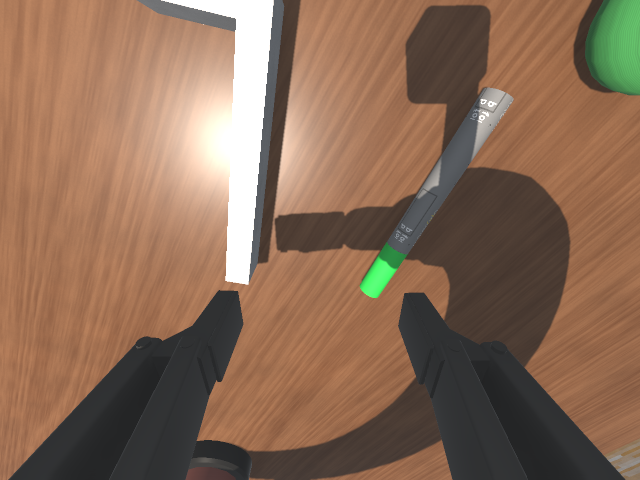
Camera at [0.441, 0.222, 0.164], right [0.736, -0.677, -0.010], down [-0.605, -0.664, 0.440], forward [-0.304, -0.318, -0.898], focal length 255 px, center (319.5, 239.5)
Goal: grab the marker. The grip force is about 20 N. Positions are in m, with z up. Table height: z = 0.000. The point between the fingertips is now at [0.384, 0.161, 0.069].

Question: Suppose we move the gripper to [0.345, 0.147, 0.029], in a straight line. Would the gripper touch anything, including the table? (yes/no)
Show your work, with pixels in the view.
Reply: Path of the gripper's tip: [320, 308] to [293, 311]
Height above the table: 0.069 m to 0.029 m
Nothing is in the way.
Answer: no
